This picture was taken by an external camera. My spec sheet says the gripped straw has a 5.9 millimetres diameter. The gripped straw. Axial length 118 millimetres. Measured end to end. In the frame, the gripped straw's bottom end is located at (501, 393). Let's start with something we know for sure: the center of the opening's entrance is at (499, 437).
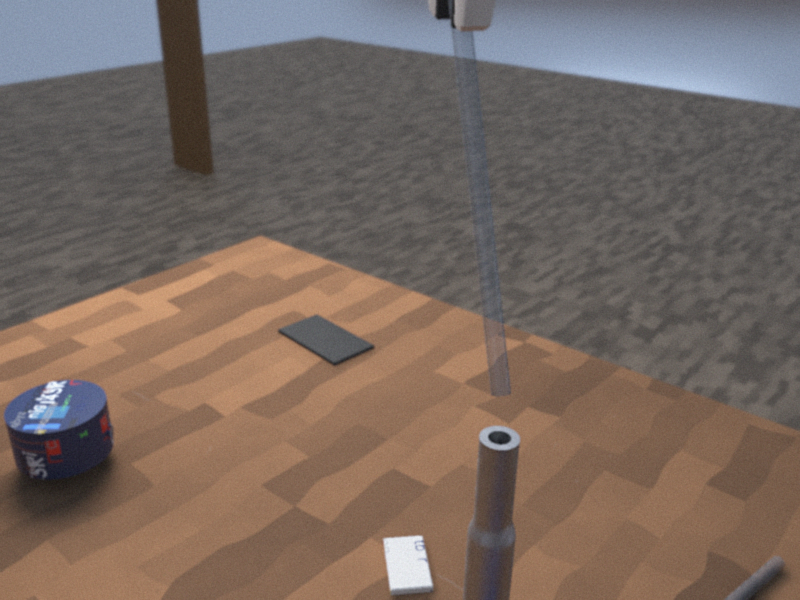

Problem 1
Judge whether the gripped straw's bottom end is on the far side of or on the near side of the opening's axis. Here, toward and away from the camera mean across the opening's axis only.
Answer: near side

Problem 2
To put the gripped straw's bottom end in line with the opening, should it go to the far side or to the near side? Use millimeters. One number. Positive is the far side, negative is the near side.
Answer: 5

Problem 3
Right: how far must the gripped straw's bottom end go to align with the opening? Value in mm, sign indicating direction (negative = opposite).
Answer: 1

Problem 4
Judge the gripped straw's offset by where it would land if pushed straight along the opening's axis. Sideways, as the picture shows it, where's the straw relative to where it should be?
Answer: Too far left

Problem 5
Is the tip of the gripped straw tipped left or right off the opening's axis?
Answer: right

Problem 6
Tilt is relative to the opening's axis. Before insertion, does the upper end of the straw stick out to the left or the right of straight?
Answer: left

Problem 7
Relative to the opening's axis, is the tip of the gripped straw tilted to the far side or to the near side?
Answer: near side
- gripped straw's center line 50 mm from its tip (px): (482, 223)
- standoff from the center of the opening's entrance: 19 mm
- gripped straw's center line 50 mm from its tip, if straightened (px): (514, 234)
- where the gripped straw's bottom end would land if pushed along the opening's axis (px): (496, 447)
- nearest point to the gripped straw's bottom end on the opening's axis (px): (504, 384)
